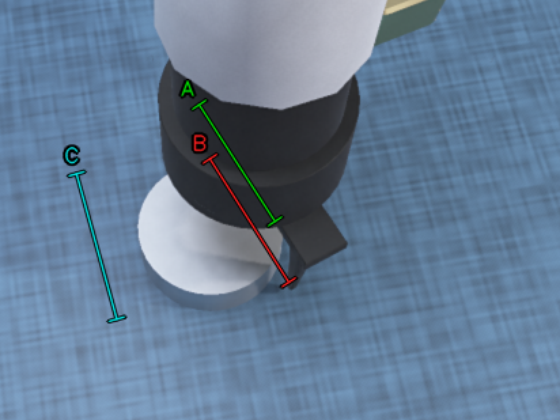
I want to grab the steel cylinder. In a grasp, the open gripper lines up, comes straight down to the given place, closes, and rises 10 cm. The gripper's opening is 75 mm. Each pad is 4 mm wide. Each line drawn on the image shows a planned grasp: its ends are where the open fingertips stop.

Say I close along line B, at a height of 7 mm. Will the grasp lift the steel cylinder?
No
